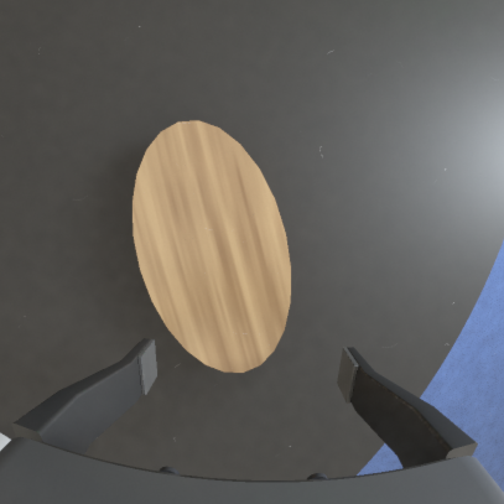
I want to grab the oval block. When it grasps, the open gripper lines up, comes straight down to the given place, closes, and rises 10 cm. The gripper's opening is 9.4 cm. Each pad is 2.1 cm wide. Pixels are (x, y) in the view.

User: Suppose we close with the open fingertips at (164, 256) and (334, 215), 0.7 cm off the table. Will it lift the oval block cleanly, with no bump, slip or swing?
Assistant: No
